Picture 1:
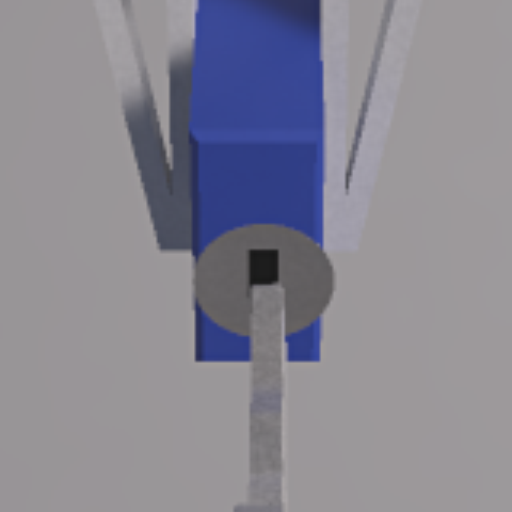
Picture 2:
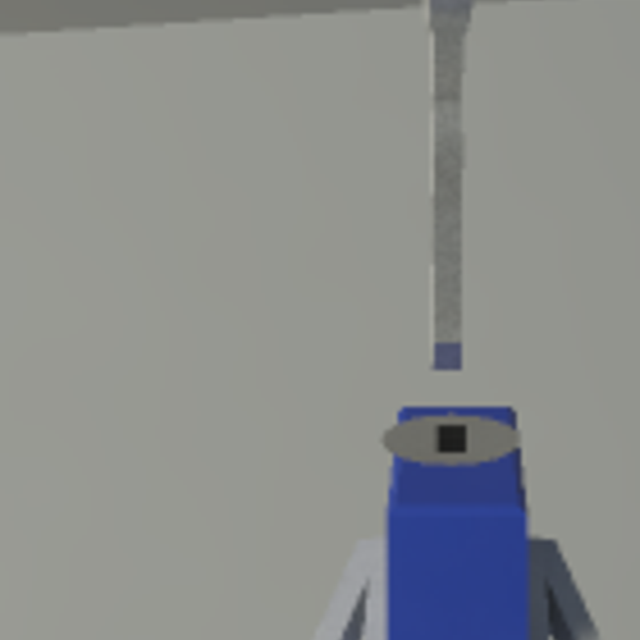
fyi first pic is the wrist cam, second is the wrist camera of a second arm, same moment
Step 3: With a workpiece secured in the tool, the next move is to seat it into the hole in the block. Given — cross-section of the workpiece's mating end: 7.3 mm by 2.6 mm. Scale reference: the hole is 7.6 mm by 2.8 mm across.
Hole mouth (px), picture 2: [451, 439]
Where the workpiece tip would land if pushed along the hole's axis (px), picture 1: [268, 235]
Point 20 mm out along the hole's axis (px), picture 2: [451, 235]
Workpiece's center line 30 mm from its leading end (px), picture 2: [445, 41]
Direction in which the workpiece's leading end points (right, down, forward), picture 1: [0.00, -0.66, 0.75]
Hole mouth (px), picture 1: [263, 282]
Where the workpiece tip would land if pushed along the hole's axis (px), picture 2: [446, 459]
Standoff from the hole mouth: 8.9 mm

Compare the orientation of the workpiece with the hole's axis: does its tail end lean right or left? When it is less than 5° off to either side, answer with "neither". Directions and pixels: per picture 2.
neither

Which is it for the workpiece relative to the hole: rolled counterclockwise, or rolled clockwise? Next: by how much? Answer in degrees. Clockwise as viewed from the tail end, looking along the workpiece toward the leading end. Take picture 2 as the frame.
Counterclockwise, 4°
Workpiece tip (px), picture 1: [268, 293]
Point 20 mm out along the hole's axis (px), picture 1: [263, 420]

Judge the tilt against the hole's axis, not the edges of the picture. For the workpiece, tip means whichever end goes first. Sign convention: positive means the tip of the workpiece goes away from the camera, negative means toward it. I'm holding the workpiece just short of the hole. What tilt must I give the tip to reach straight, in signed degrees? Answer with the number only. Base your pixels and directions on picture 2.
3

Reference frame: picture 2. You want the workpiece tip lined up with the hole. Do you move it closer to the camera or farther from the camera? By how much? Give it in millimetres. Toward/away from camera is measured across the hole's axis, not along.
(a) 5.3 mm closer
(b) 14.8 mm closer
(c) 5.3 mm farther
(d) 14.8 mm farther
c
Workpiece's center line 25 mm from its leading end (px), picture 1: [268, 494]
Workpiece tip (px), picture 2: [446, 366]

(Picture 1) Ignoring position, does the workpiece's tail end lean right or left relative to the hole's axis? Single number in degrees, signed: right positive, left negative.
0

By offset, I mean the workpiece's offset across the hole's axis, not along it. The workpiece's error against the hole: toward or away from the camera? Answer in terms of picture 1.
Toward

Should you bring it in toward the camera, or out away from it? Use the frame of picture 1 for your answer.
Out away from it
